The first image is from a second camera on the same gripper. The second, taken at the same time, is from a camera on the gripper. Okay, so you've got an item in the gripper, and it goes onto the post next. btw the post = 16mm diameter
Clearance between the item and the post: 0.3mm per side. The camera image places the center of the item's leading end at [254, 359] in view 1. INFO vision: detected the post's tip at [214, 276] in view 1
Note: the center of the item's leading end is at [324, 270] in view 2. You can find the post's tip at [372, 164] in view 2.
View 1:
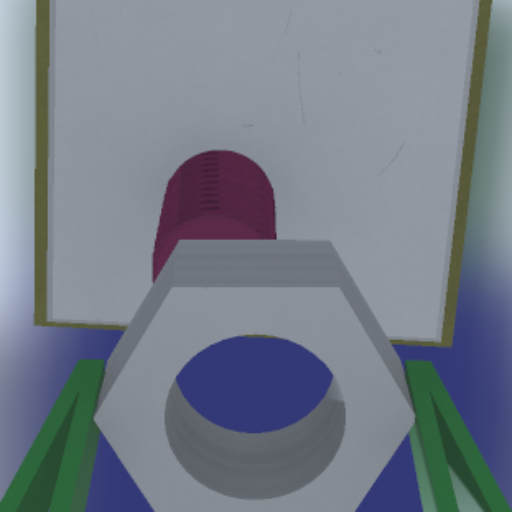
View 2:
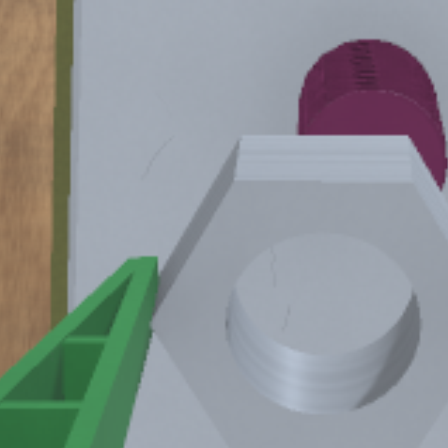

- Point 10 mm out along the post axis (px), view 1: [212, 309]
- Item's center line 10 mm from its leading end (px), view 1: [255, 401]
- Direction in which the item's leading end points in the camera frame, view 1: [-0.01, -0.27, 0.96]
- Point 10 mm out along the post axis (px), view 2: [374, 190]
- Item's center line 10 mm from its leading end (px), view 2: [323, 309]
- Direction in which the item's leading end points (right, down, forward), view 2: [0.01, -0.34, 0.94]
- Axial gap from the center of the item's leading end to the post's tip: 28.1 mm
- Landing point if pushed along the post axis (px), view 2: [325, 190]
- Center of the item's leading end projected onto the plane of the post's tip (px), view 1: [254, 255]
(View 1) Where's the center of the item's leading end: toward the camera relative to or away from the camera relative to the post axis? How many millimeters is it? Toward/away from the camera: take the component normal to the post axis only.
Toward, 2.9 mm
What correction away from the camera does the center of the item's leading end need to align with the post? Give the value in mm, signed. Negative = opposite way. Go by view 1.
2.9
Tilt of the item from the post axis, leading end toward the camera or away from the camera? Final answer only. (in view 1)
Away
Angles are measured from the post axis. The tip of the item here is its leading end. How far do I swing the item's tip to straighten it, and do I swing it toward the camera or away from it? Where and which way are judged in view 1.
2.9°, toward the camera
